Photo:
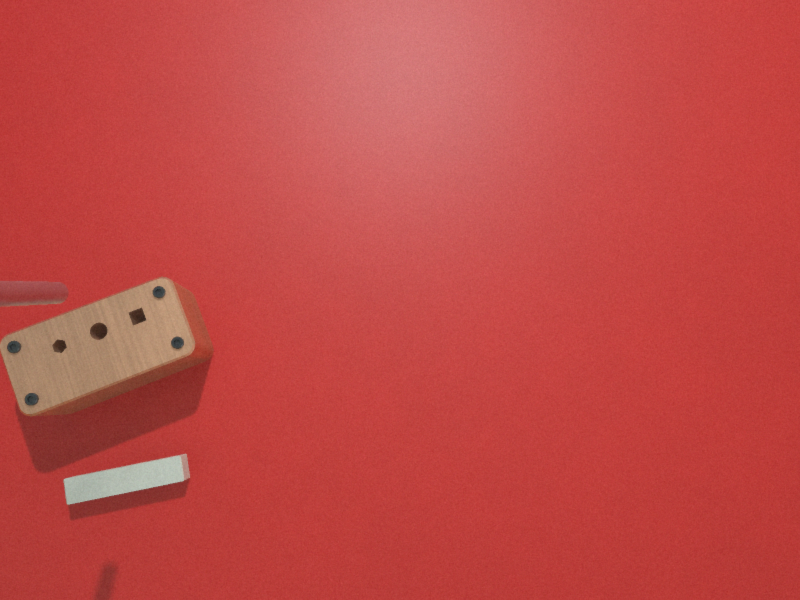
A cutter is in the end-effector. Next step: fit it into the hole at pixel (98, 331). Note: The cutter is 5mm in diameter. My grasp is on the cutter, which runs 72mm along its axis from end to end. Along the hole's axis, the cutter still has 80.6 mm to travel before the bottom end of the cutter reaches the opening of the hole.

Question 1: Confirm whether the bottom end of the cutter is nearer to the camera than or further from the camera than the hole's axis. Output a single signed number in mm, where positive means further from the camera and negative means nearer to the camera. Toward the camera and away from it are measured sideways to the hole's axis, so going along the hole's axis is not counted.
-20

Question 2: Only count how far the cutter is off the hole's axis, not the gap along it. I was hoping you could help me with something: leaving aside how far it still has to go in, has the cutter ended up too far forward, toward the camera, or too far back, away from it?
forward

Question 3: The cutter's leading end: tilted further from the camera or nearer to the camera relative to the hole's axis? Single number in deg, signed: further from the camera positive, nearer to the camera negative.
3

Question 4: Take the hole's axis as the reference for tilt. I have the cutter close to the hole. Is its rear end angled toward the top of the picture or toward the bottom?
Bottom

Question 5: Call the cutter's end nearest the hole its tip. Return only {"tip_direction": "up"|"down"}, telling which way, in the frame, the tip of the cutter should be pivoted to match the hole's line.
{"tip_direction": "down"}

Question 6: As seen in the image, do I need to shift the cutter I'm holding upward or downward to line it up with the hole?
downward

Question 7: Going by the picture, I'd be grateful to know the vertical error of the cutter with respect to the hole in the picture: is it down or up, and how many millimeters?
Up, 7 mm
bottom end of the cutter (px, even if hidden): [58, 292]
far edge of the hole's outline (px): [90, 328]
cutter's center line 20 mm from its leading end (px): [15, 293]
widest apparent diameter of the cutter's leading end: 18 px
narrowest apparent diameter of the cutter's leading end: 17 px
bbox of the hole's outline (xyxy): [89, 322, 107, 339]
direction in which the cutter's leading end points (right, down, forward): [-0.06, -0.02, 1.00]
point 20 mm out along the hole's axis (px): [74, 325]
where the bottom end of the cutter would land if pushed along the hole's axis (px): [160, 327]
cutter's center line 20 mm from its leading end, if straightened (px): [14, 277]
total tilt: 9°
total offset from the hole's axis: 21 mm
